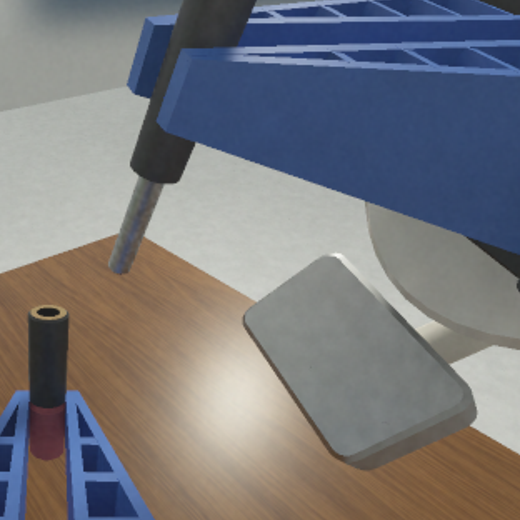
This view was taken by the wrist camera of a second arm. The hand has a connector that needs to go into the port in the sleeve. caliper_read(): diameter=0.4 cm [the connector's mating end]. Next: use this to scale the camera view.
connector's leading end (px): [118, 269]
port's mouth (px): [48, 312]
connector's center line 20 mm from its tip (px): [160, 156]
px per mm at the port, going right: 5.4
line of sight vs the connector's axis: 55°

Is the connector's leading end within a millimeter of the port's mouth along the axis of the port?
no
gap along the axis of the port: 8 mm
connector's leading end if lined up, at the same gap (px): [49, 268]
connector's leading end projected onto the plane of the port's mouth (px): [114, 312]

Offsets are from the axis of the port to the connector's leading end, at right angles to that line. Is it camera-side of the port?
No.

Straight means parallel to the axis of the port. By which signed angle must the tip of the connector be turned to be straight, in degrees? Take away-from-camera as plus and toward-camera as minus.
-19°

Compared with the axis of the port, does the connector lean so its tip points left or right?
left

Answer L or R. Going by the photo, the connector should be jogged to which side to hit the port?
L

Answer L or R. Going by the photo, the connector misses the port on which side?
R
